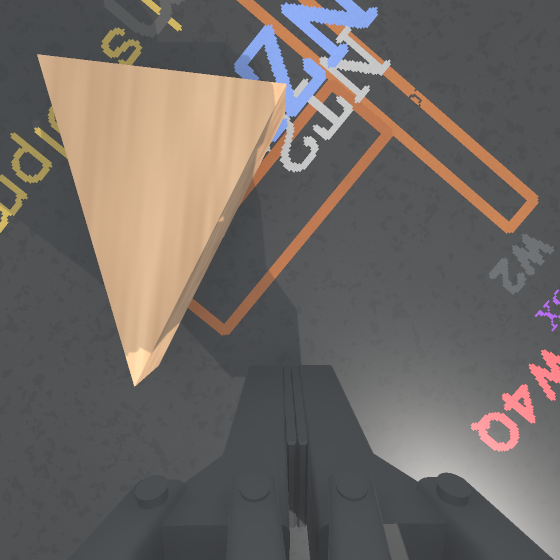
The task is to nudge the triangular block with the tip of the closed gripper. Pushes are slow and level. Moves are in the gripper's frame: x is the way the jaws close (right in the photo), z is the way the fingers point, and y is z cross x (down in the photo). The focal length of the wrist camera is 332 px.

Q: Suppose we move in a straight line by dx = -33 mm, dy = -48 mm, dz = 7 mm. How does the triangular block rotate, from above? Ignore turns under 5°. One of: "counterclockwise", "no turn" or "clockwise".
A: clockwise

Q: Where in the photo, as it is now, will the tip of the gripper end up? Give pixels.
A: [172, 228]

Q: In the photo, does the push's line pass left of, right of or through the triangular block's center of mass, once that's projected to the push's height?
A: Left of it

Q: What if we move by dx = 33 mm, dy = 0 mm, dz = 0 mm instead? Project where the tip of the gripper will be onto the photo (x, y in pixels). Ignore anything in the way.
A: [404, 396]

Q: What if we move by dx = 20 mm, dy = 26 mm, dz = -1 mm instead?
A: [354, 478]

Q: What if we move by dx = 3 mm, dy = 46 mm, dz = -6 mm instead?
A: [301, 548]

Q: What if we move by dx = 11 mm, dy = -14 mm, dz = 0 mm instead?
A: [328, 351]
